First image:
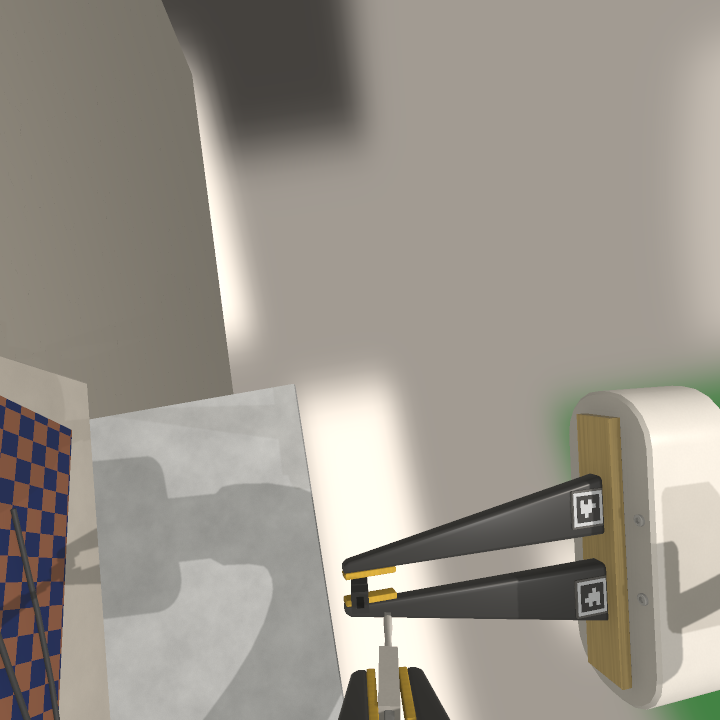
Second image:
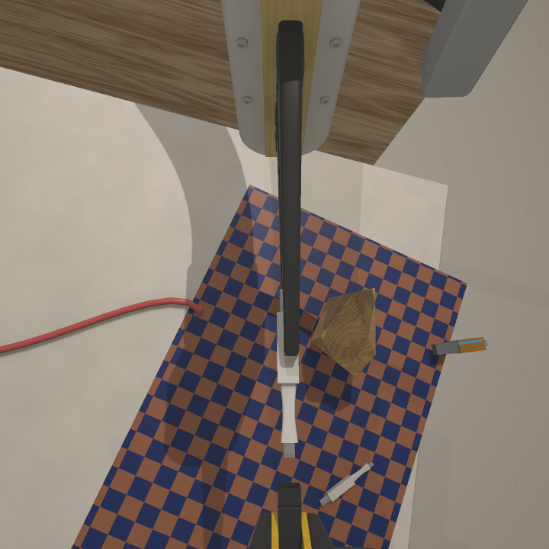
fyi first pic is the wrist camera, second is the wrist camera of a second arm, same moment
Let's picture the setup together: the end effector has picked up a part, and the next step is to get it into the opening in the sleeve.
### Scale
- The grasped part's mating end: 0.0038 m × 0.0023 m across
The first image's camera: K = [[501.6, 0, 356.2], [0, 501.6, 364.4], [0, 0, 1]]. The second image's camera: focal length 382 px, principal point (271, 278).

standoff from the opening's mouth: 11.5 mm
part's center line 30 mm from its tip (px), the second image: (288, 368)
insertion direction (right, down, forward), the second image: [0.00, 0.97, -0.24]
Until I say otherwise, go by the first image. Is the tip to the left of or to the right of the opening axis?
right
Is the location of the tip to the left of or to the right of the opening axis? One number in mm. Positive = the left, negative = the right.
-9.6
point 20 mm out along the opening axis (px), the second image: (288, 427)
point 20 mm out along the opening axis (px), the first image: (361, 631)
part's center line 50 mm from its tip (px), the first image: (389, 718)
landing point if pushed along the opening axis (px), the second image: (289, 493)
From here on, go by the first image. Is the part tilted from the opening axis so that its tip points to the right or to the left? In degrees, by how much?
right, 4 deg
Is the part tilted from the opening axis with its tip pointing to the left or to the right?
right
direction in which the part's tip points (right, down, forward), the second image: [0.01, 0.95, -0.31]
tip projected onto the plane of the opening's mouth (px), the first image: (385, 601)
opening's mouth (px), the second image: (289, 485)
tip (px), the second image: (289, 456)
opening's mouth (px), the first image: (360, 602)
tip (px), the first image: (387, 617)
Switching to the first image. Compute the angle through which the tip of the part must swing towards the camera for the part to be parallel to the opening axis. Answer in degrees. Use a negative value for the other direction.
0
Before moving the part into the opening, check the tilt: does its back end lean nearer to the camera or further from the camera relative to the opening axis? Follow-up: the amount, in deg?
0 deg
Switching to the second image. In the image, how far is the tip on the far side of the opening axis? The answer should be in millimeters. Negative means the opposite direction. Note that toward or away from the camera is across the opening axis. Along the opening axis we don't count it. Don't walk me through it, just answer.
-9.6
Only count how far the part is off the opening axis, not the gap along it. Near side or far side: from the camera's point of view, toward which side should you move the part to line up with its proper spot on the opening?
Far side
